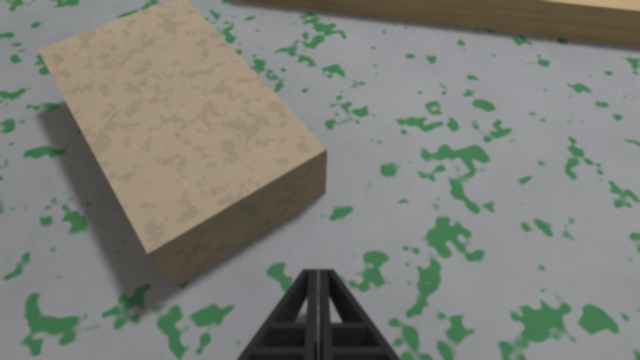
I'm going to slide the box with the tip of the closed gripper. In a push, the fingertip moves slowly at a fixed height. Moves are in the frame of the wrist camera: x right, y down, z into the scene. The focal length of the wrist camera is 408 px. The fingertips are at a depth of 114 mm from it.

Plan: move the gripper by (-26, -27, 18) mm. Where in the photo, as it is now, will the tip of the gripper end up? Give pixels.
(238, 184)

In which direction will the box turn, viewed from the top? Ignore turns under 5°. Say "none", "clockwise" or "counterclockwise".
none

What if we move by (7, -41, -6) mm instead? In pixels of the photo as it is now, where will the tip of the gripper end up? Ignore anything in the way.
(345, 131)

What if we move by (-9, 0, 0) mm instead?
(285, 280)
